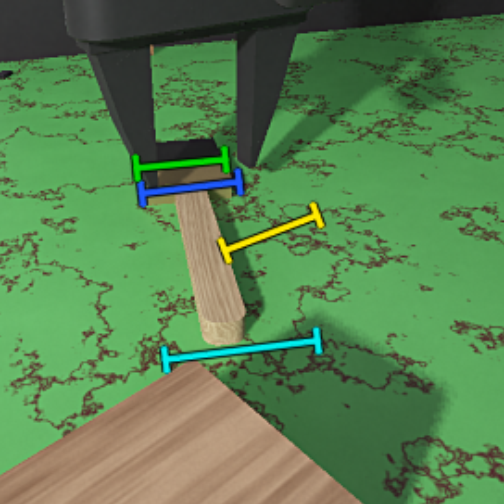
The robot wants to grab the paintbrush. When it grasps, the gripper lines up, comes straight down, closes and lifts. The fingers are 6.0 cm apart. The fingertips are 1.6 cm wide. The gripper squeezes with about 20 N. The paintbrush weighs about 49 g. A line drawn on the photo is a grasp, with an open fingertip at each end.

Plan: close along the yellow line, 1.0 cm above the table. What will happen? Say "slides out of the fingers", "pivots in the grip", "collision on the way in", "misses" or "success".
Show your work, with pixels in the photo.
Open fingertips: [224, 250] and [316, 215]
Way in: a finger hits the paintbrush at [224, 247].
Answer: collision on the way in
